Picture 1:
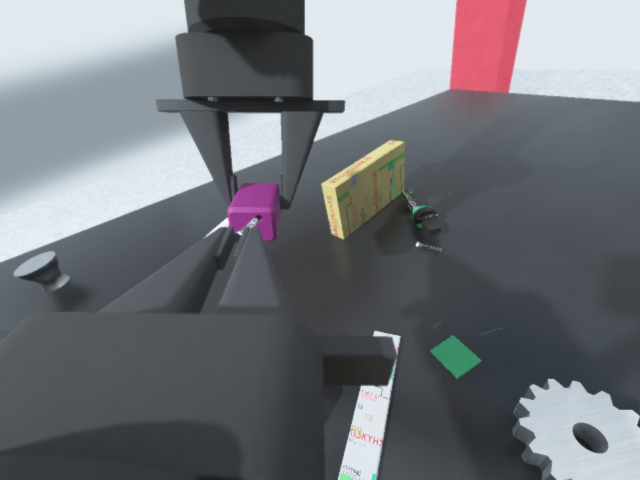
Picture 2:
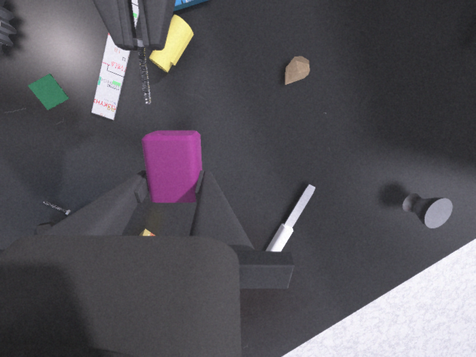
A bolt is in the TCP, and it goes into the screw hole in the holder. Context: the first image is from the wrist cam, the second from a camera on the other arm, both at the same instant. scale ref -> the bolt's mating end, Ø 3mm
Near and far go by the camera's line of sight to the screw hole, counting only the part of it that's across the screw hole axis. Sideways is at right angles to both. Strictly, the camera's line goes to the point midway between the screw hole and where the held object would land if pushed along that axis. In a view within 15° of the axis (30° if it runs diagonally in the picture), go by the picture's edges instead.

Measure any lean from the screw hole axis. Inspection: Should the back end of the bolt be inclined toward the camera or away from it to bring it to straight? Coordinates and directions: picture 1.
The back end should be inclined 10° away from the camera.
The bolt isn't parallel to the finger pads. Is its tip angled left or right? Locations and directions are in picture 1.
right
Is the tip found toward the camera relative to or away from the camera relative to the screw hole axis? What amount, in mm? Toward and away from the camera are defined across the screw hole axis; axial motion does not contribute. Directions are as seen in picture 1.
toward, 7.3 mm
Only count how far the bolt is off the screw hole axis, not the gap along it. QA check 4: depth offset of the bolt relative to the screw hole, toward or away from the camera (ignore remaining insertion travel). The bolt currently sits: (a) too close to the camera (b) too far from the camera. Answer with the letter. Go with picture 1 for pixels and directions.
a
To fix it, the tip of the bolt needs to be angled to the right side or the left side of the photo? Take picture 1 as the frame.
It needs to be angled to the left side.
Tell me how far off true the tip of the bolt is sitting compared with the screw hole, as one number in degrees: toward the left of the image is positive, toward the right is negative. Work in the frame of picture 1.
-10°
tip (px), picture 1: (255, 220)
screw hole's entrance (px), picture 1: (258, 218)
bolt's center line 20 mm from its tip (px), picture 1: (241, 234)
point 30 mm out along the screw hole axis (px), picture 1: (248, 250)
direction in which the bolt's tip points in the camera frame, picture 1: [0.11, -0.36, 0.92]
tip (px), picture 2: (147, 103)
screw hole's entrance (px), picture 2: (160, 134)
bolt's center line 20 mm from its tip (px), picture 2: (141, 51)
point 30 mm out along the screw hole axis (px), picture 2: (152, 68)
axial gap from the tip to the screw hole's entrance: 15.0 mm
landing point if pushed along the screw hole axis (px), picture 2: (152, 136)
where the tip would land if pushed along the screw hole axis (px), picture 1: (260, 206)
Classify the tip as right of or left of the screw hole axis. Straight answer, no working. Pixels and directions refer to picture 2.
left
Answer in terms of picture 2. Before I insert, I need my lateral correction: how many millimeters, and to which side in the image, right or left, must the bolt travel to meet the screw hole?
3.9 mm, right
